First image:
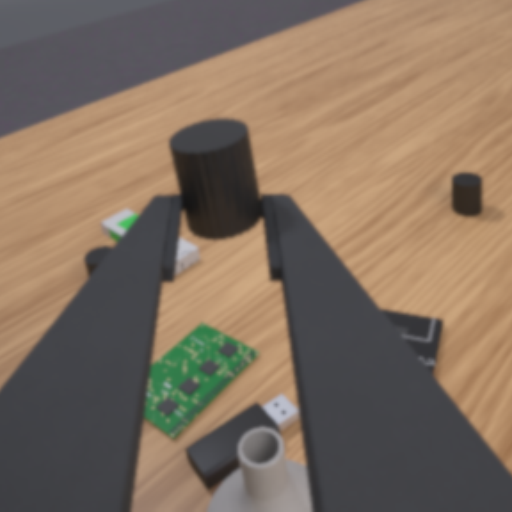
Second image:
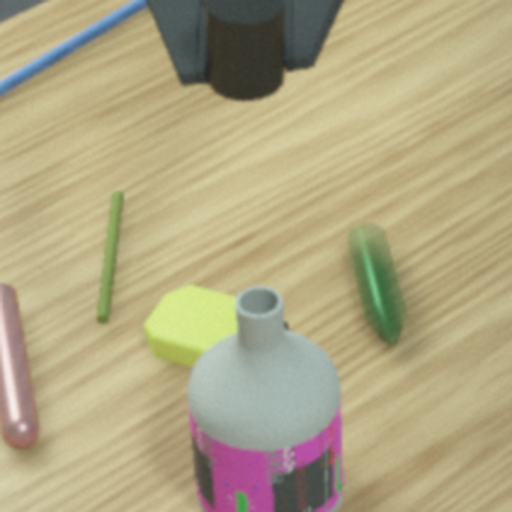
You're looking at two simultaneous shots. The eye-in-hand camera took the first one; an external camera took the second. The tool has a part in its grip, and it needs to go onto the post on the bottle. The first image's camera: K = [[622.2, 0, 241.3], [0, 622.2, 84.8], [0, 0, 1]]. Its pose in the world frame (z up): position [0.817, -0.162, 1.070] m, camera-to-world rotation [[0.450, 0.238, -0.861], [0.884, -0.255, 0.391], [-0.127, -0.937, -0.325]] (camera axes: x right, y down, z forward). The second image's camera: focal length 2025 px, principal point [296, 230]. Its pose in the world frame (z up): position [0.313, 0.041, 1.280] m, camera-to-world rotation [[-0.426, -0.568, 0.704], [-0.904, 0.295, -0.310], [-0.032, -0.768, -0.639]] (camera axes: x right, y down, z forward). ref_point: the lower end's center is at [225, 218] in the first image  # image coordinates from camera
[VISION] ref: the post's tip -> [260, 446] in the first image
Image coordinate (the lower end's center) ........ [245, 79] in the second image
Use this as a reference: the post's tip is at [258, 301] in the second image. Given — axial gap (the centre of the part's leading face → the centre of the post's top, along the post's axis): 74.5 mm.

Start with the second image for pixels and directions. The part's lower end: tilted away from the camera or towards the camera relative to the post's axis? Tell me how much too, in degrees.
0°
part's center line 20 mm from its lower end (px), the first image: [210, 145]
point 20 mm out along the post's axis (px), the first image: [252, 392]
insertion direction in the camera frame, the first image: [0.13, 0.94, 0.33]
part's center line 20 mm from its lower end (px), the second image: [245, 11]
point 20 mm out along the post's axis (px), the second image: [255, 245]
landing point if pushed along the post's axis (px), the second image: [259, 303]
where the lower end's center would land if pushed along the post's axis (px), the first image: [260, 444]
